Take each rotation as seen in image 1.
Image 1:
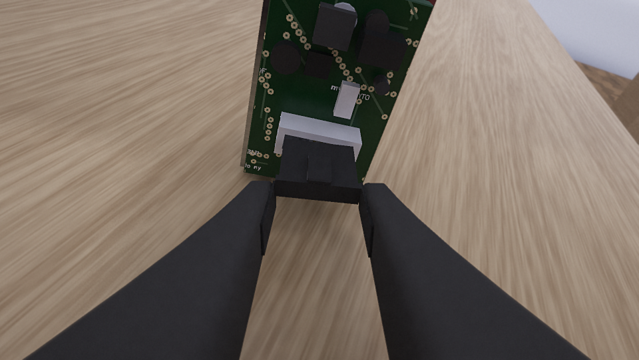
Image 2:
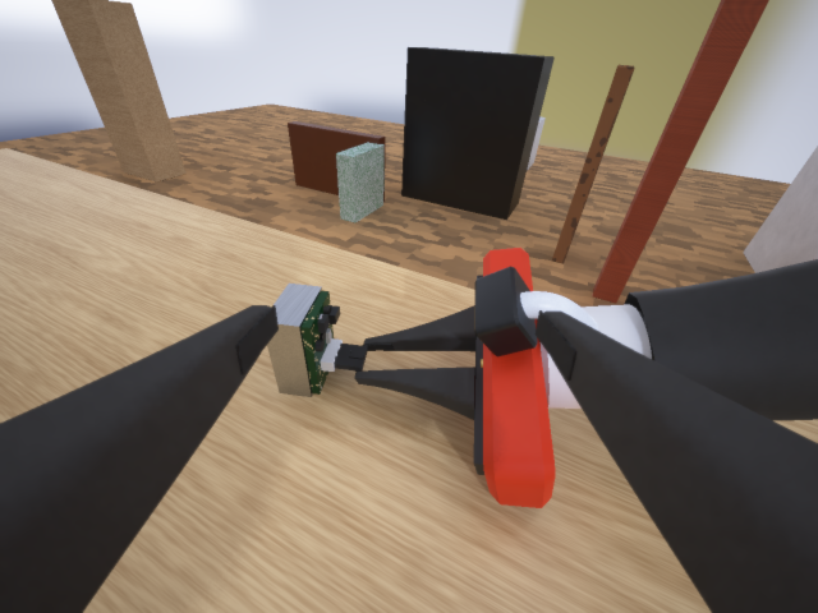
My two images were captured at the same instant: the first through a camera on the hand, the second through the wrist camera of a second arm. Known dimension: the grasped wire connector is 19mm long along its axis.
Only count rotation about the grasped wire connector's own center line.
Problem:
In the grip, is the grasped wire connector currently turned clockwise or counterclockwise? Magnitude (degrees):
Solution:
Clockwise, 7 degrees
